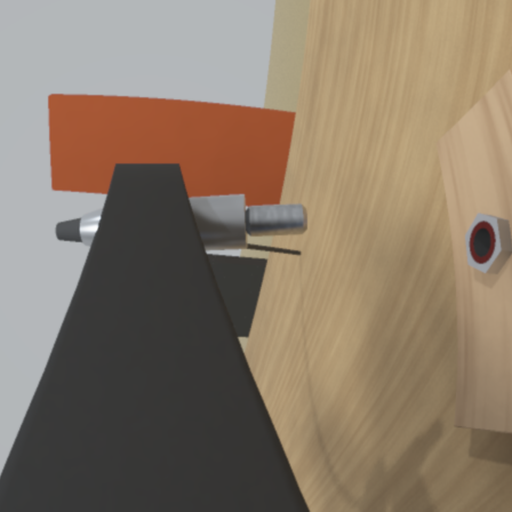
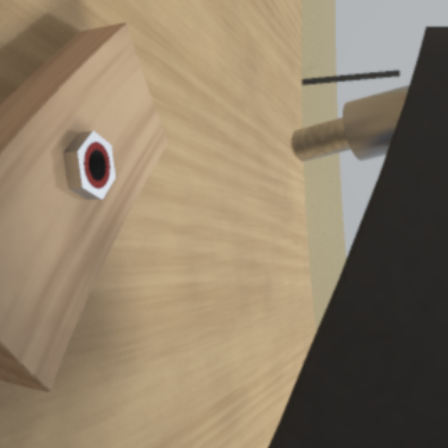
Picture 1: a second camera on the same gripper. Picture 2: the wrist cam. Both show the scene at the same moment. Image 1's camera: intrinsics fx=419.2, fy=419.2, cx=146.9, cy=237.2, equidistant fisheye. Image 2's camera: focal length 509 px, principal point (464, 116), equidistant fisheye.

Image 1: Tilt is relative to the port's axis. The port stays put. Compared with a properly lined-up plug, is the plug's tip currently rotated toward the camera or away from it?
The tip is rotated 11° toward the camera.

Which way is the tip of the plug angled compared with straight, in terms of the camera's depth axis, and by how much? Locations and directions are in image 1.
Toward the camera, 11°

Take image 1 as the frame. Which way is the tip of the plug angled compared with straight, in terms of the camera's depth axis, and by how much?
Toward the camera, 11°

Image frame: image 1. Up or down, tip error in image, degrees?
Up 8°

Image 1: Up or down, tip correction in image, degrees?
Down 8°

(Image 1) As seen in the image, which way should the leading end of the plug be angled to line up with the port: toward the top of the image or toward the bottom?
bottom

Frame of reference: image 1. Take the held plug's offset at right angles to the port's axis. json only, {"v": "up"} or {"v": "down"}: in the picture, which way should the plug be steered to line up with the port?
{"v": "down"}

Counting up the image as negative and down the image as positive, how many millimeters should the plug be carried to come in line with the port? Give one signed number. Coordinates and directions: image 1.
+0.6 mm

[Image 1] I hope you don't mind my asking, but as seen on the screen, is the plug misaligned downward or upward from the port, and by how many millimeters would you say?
Upward, 0.6 mm
